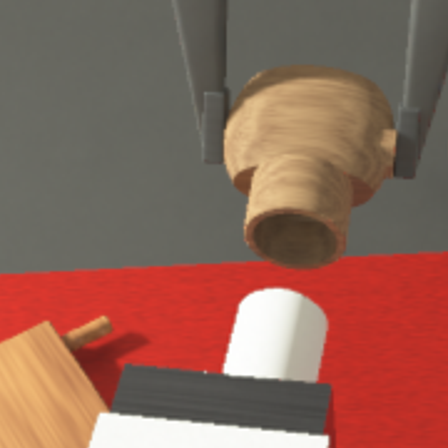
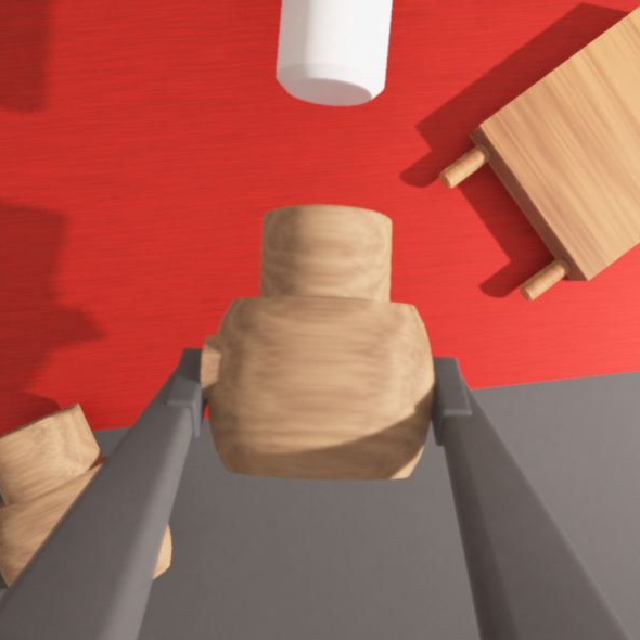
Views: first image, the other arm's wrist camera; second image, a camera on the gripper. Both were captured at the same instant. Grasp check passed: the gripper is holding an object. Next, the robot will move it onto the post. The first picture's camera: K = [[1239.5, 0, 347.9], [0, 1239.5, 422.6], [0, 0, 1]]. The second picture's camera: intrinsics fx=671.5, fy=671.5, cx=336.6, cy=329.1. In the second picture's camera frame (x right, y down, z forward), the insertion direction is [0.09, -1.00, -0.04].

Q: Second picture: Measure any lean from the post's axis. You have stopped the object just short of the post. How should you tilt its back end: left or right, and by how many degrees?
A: Left, 3°
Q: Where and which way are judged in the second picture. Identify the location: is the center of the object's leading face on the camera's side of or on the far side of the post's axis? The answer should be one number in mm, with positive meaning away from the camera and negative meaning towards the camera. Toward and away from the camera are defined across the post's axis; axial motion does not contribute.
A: 1.4
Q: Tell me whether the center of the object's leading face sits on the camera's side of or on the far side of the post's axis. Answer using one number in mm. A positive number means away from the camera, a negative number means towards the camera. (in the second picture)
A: 1.4
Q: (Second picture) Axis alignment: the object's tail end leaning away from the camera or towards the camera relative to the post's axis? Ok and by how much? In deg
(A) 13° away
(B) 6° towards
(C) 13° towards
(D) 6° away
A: B
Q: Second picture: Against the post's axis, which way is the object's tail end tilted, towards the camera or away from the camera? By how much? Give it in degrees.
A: towards, 6°
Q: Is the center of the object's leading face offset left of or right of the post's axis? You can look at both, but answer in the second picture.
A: right
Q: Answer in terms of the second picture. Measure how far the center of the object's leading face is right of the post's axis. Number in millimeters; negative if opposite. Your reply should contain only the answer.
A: 1.8
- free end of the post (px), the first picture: (284, 313)
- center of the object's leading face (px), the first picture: (295, 240)
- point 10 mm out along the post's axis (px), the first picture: (292, 281)
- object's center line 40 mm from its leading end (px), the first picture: (312, 117)
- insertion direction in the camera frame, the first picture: [-0.15, 0.81, -0.56]
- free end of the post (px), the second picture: (329, 92)
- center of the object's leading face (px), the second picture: (327, 220)
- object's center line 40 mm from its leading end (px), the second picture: (319, 423)
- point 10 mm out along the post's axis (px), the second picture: (324, 144)
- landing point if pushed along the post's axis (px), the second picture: (338, 95)
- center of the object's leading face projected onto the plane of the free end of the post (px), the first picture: (277, 315)
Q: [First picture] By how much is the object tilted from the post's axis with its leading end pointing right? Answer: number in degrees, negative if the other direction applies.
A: 4
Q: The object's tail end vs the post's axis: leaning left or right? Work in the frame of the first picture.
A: left
